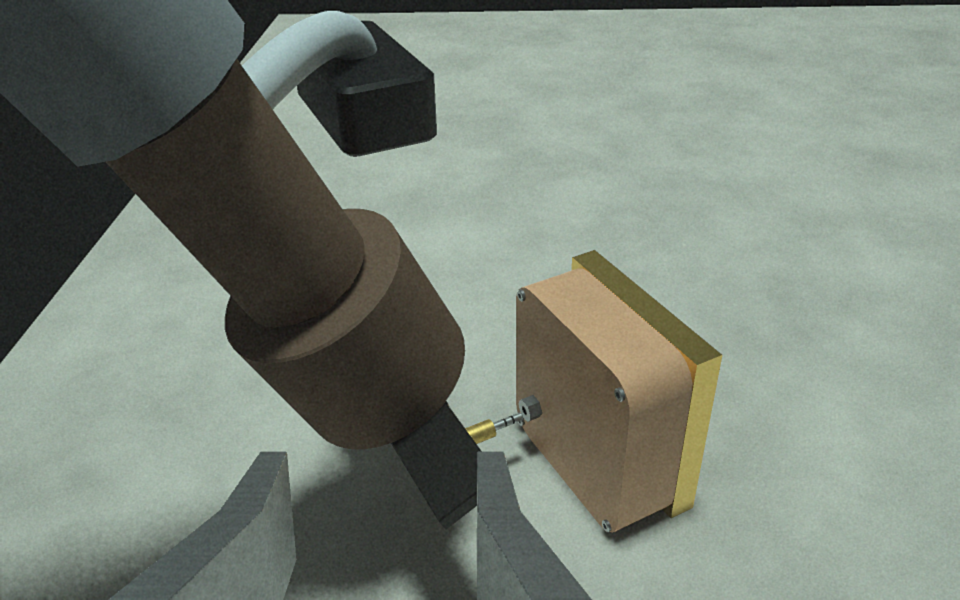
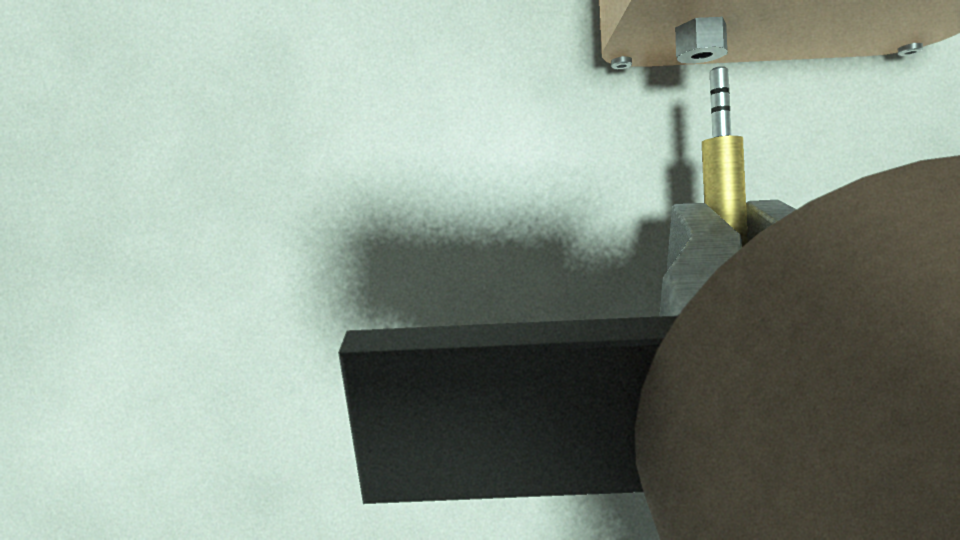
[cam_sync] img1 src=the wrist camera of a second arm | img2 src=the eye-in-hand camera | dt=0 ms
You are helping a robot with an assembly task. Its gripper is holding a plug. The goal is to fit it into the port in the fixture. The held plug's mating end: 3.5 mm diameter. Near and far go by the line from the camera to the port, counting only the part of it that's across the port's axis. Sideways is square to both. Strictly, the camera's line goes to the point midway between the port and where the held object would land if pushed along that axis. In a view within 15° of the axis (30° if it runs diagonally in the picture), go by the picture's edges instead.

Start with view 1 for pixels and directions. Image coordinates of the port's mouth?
(524, 410)

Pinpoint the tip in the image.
(521, 415)

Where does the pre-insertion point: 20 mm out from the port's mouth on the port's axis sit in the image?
(481, 427)

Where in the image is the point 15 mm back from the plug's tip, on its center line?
(489, 428)

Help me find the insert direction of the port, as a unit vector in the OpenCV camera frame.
[0.89, -0.30, 0.35]

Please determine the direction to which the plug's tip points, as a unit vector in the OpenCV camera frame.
[0.89, -0.30, 0.36]

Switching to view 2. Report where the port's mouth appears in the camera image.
(701, 55)

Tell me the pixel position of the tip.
(718, 68)

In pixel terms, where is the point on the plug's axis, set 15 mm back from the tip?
(722, 144)

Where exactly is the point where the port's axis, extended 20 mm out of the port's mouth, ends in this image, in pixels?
(706, 156)

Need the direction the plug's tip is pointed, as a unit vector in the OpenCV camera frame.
[-0.05, -1.00, -0.01]

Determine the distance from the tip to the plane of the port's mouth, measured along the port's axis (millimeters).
3.0

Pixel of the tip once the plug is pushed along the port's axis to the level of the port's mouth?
(718, 53)

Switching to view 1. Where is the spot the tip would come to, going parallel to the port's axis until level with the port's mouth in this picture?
(528, 413)

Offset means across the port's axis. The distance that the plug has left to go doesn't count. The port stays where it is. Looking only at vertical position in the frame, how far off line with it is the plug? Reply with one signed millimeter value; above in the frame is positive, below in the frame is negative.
-1.6 mm

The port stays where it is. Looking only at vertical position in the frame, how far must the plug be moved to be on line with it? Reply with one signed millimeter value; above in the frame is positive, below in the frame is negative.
+1.6 mm
